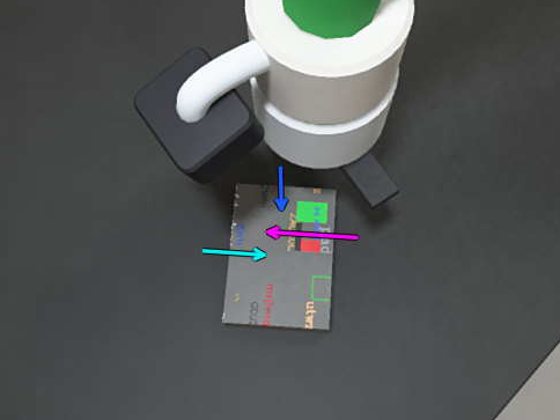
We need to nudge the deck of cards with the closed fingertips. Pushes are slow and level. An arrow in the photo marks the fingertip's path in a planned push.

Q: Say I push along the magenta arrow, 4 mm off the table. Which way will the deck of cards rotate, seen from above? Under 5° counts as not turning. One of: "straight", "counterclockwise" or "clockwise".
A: counterclockwise
